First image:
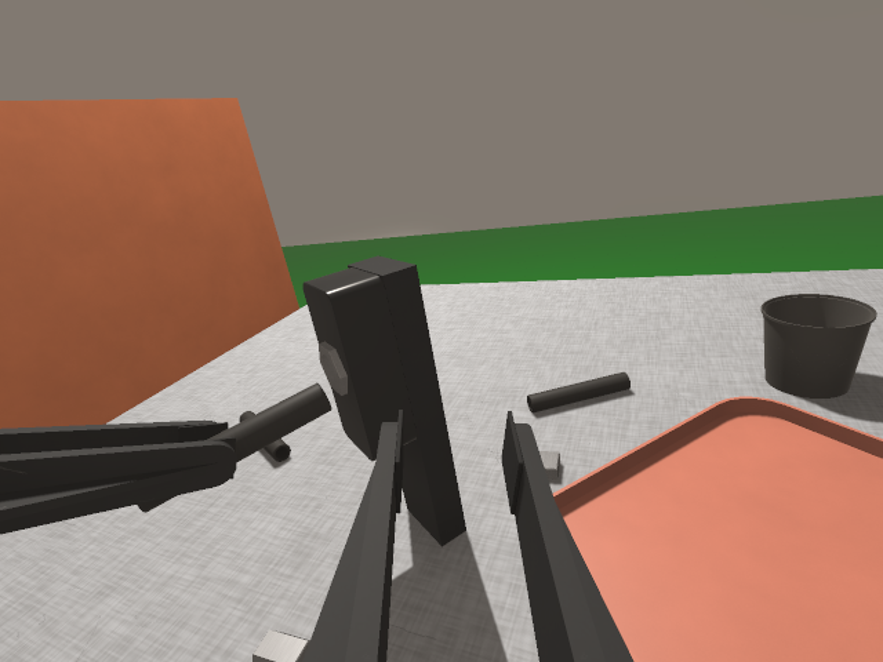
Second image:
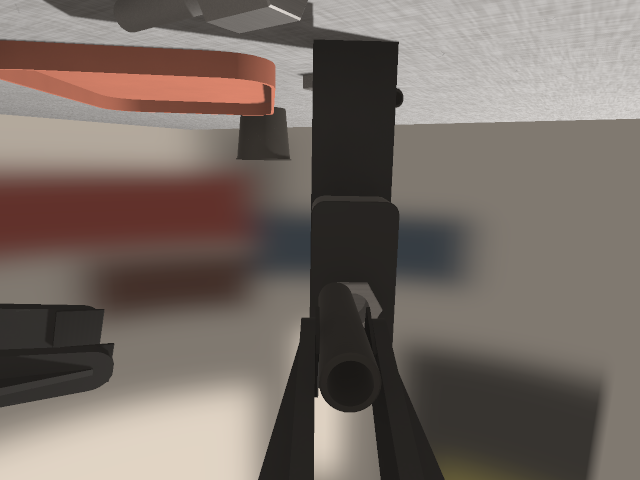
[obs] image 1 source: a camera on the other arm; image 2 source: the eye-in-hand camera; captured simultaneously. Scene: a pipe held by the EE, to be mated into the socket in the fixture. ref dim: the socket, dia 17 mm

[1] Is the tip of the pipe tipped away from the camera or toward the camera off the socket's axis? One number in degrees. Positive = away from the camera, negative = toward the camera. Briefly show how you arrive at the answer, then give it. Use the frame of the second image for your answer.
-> If it were straight, the pipe would be seen about 19° from end-on
It's seen about 14° from end-on
Its rear end leans 19 - 14 = 5° toward the camera, so its tip points away from the camera
Answer: 5
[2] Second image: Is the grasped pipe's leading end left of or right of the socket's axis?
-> Left
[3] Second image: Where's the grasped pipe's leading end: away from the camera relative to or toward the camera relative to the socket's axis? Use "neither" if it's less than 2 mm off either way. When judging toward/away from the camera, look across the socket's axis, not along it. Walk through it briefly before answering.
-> The second image: tip at [335, 299], socket at [352, 310]
The first image: tip at [323, 396], socket at [329, 369]
Let g be the gap along the axis, d the offset away from the second image's camera, and s the offset to the right in the second image
s ≈ -6.7 mm
In the second image it looks -6.5 mm out along the axis: 0.36 g + 0.93 d + 0.04 s = -6.5
In the first image it looks 7.4 mm out along the axis: 0.97 g - 0.05 d + 0.23 s = 7.4
Solving: g = 8.7 mm, d = -10.1 mm
Answer: Toward
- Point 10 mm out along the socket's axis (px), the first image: [311, 377]
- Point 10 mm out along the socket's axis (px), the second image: [353, 318]
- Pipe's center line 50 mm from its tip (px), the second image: [341, 334]
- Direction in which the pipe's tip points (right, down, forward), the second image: [-0.02, -0.10, 1.00]
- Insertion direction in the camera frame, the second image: [-0.02, -0.19, 0.98]
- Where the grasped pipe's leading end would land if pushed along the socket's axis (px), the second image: [334, 293]
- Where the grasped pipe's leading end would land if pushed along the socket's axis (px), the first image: [339, 389]
